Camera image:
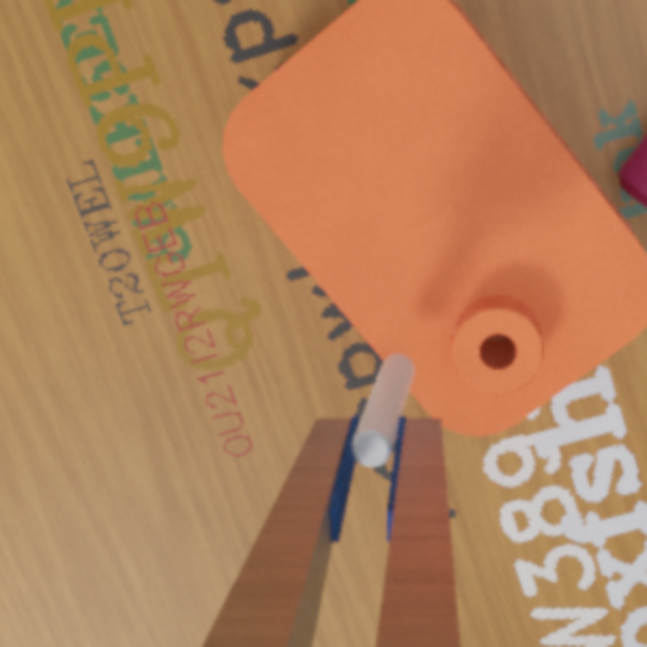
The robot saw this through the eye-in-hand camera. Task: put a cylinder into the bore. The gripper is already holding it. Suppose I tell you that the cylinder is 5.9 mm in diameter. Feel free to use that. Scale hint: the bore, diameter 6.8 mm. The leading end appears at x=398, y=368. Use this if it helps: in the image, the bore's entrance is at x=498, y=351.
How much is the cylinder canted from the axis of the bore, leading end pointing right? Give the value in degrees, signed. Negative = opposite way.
+3
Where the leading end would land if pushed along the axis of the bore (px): x=399, y=364
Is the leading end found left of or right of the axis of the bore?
Left
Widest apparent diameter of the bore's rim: 38 px
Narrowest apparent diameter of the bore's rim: 36 px
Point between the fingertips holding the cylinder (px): x=379, y=428
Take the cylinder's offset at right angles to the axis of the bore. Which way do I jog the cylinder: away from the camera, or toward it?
toward
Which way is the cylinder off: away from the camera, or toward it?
away
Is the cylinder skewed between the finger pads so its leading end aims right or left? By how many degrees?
4° right
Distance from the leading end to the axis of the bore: 17.9 mm
